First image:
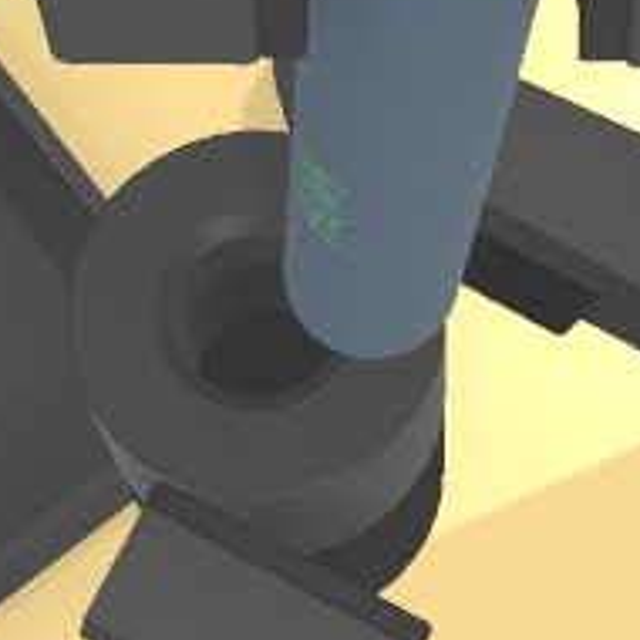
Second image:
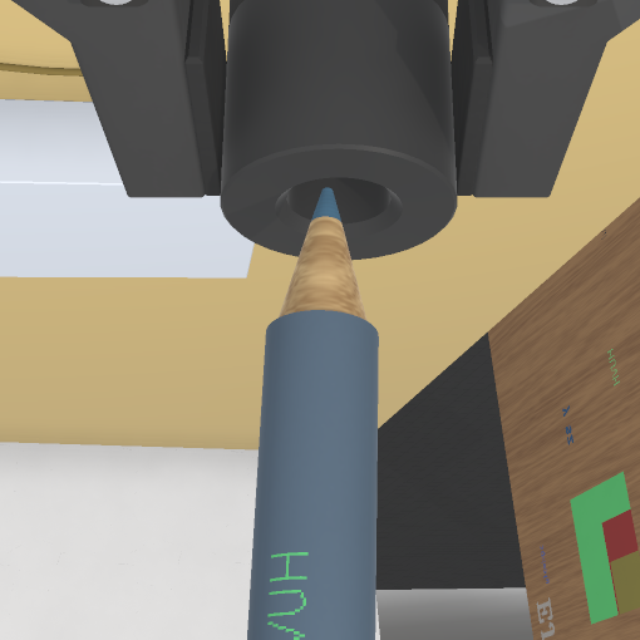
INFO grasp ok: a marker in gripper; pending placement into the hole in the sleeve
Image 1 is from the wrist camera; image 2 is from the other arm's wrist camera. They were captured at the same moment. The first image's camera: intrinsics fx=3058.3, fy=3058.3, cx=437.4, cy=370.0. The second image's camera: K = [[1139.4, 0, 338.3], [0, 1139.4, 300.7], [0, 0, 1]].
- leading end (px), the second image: [327, 190]
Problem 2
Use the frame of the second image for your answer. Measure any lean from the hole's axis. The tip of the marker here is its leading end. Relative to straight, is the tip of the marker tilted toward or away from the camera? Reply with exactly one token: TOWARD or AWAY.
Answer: AWAY
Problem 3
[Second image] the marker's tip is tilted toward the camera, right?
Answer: no
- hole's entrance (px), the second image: [338, 209]
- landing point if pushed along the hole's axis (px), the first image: [361, 344]
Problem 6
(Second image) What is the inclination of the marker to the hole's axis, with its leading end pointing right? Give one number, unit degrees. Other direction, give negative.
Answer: 2
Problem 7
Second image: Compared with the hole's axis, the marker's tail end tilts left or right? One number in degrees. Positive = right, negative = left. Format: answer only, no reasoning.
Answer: -2
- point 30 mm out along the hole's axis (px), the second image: [338, 442]
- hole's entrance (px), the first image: [256, 310]
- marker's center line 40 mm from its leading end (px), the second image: [315, 526]
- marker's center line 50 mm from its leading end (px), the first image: [394, 136]
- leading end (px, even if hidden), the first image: [361, 337]
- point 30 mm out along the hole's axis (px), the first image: [231, 197]
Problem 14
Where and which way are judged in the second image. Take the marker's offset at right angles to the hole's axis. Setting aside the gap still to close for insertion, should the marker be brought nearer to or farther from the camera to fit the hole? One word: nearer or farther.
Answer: farther
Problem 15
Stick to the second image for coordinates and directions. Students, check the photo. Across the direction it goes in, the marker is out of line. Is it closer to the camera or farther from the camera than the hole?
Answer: Closer
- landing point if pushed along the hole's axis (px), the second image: [327, 175]
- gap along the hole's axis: 2.1 mm
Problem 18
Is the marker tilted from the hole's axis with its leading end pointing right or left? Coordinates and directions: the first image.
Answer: left
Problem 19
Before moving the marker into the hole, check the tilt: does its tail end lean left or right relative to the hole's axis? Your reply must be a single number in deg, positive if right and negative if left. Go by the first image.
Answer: 4
